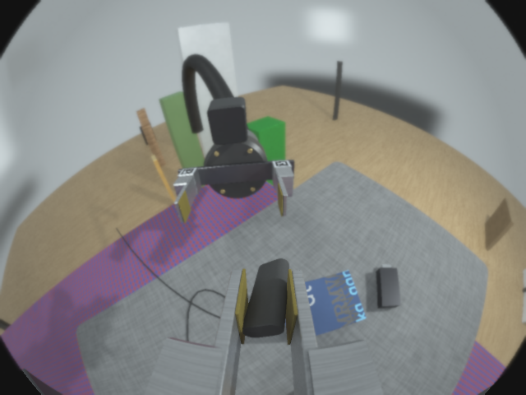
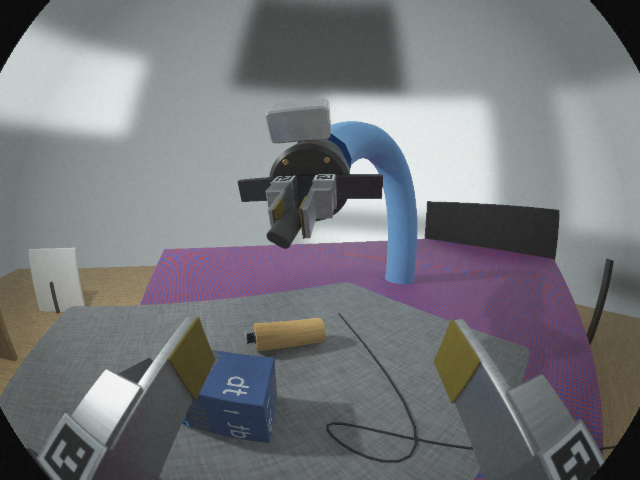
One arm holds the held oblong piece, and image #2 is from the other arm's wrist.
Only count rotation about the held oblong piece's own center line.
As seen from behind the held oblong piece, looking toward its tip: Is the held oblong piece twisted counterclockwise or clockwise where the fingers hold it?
counterclockwise
